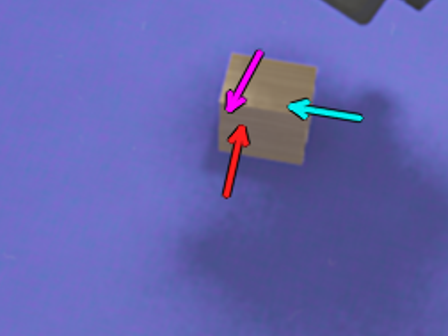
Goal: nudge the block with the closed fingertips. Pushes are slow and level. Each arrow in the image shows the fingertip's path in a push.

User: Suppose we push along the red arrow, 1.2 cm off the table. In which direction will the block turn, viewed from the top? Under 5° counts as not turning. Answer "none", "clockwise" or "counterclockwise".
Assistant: clockwise
